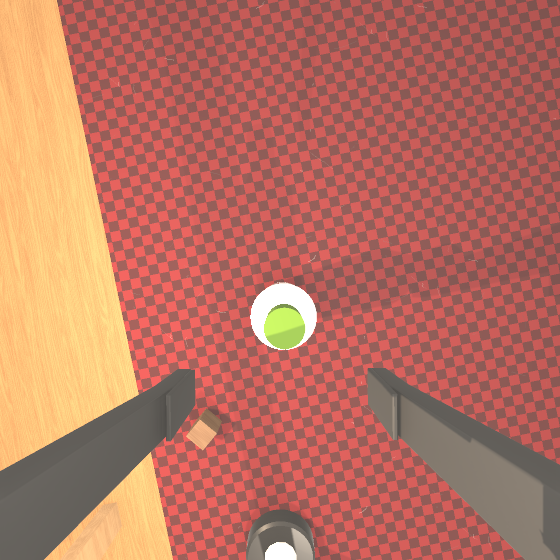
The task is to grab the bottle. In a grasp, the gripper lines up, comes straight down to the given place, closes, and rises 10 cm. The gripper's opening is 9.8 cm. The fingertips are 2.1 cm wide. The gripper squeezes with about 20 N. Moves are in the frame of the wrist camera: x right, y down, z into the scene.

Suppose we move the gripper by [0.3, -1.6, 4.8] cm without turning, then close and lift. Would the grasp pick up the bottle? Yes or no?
Yes
